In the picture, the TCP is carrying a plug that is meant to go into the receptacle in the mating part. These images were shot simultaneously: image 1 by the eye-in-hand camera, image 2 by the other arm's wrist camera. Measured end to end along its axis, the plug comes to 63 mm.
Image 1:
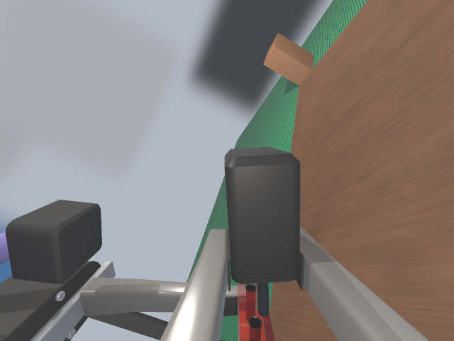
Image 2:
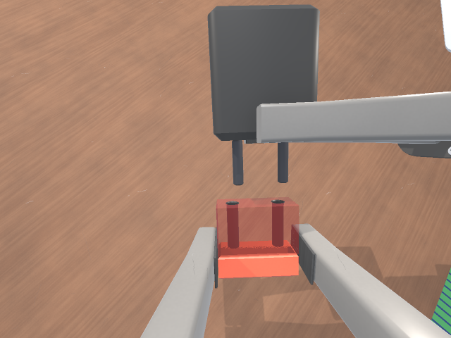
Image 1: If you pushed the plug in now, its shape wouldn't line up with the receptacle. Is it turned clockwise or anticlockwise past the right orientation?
It's turned anticlockwise past it.
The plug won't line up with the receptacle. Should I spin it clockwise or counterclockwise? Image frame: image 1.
Spin it 2° clockwise.
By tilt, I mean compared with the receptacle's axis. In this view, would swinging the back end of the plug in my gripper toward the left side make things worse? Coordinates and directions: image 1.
Yes
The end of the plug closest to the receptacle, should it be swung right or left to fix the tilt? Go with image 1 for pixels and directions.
It should be swung left.
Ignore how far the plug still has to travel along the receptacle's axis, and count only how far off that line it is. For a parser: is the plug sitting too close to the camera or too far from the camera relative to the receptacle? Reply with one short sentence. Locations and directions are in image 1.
It is too close to the camera.
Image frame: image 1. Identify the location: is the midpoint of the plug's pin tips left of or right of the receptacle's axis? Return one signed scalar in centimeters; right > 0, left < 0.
0.3
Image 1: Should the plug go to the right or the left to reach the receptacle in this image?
The left
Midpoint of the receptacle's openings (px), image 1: (252, 303)
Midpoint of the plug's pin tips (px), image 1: (259, 294)
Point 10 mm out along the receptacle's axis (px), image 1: (253, 284)
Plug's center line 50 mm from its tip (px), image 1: (255, 183)
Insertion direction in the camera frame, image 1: [0.02, 0.98, 0.19]
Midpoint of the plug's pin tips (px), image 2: (260, 183)
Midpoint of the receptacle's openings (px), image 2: (255, 202)
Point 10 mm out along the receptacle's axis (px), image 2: (254, 178)
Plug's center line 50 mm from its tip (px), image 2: (259, 57)
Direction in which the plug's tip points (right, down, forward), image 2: [0.04, 0.99, 0.16]
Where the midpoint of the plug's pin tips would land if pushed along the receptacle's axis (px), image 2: (260, 200)
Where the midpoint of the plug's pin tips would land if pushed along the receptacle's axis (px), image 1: (259, 308)
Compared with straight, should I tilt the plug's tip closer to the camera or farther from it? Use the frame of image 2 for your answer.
Closer to the camera.
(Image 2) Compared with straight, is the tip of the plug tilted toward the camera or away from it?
The tip is tilted 2° away from the camera.
